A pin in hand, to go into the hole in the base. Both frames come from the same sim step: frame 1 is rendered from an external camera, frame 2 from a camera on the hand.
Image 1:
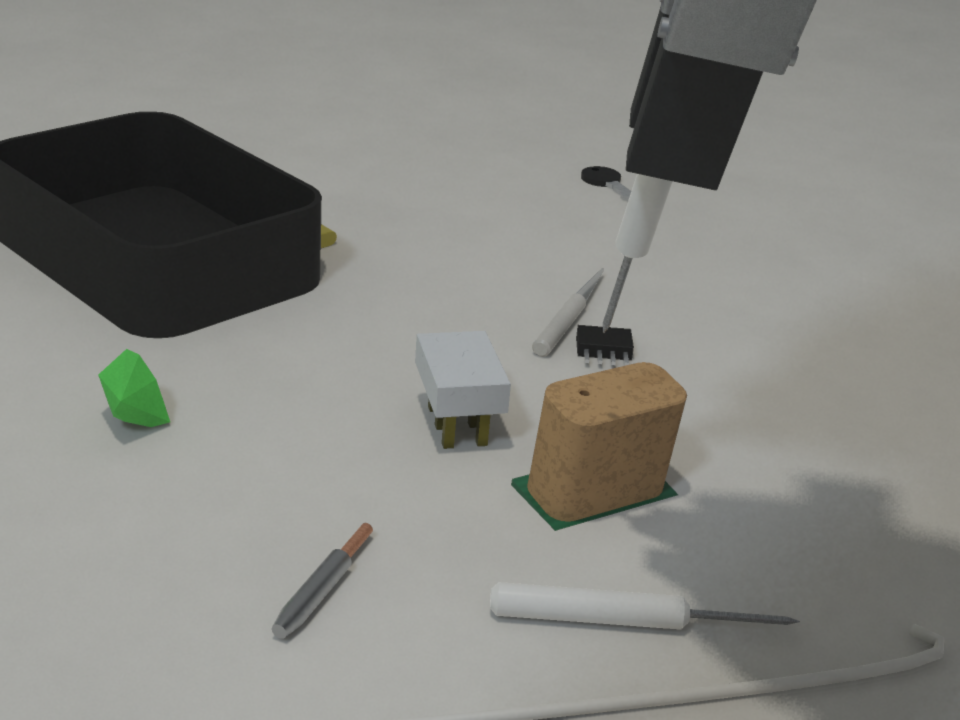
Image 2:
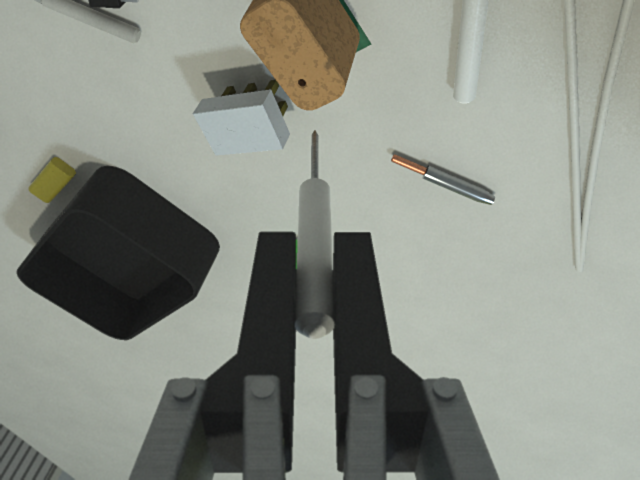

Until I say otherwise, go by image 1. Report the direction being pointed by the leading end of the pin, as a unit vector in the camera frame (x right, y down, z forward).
[-0.17, 0.68, 0.71]
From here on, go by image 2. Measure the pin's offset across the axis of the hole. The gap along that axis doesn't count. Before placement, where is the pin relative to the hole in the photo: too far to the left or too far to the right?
It's too far to the right.
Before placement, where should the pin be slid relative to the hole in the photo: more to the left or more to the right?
It should be slid more to the left.
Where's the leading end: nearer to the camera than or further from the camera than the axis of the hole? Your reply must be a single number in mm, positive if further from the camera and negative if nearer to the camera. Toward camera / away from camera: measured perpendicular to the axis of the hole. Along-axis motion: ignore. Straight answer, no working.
-4.2
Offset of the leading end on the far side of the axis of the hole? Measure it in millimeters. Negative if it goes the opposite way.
-4.2
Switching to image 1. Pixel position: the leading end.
(603, 332)
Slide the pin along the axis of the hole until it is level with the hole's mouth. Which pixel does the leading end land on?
(586, 413)
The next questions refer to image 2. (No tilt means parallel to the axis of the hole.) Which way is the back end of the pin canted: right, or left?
It's canted right.
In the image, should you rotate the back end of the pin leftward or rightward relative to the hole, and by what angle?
Leftward, 9°
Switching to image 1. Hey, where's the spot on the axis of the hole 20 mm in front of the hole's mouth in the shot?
(595, 339)
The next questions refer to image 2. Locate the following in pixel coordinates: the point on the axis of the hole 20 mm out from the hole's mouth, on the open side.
(290, 112)
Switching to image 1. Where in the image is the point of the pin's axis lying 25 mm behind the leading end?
(624, 270)
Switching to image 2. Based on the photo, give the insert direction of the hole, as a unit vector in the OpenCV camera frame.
[0.19, -0.70, 0.68]
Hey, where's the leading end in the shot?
(314, 130)
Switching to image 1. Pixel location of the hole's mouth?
(584, 391)
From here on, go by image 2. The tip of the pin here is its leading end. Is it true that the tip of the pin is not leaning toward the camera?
Yes
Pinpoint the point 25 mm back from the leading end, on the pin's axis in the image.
(314, 172)
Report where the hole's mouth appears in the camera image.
(301, 83)
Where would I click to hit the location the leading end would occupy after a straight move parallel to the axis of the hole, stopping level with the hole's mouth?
(330, 84)
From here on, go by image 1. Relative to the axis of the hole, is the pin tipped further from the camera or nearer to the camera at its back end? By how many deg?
11° nearer
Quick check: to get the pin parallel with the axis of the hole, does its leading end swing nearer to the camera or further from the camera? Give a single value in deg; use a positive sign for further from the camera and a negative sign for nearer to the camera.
-11
